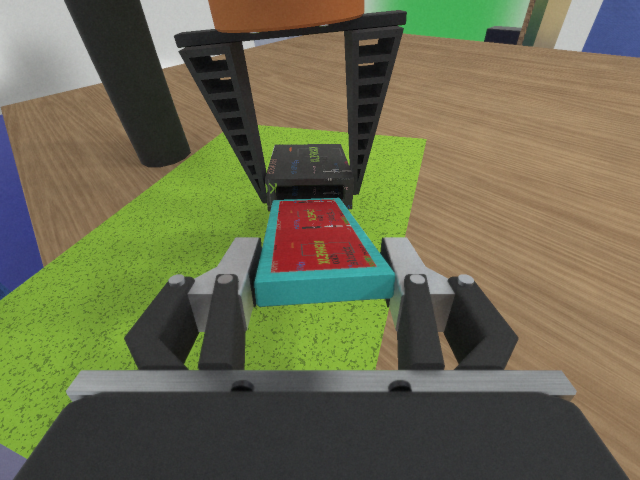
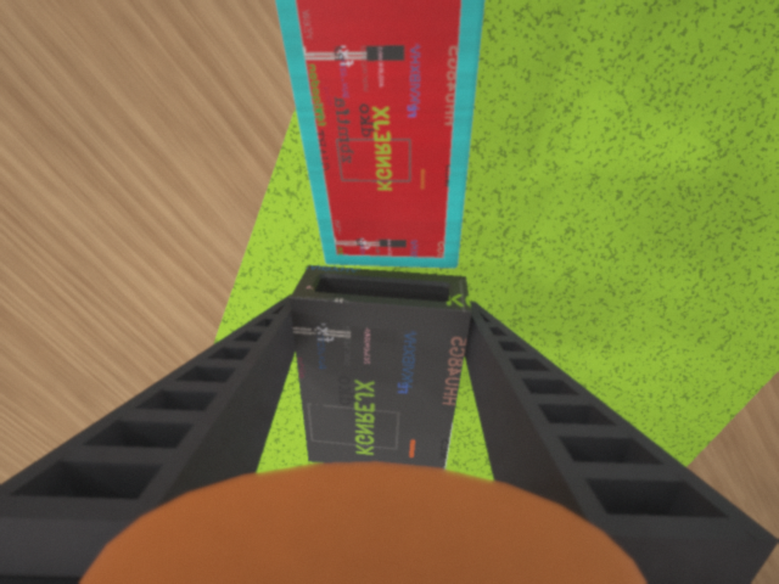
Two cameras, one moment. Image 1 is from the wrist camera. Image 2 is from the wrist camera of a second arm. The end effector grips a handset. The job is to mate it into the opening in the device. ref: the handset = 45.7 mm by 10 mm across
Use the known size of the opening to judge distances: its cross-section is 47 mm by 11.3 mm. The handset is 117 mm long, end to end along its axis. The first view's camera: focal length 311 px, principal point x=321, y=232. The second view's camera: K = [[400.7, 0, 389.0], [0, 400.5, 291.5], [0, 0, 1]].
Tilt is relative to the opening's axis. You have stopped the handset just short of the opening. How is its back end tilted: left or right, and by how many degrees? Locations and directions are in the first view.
Right, 3°
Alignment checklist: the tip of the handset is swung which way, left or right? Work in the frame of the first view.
left
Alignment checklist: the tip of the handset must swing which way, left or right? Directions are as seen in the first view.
right
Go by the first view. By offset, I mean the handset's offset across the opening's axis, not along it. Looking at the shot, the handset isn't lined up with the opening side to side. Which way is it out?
Left
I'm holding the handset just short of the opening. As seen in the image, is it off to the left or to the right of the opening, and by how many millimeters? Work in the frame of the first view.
To the left, 2.4 mm
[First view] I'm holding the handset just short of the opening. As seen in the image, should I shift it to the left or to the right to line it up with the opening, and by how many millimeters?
To the right, 2.4 mm
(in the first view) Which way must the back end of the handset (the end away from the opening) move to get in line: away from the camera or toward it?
Away from the camera
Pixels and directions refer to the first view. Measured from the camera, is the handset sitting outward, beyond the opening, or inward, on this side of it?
Outward
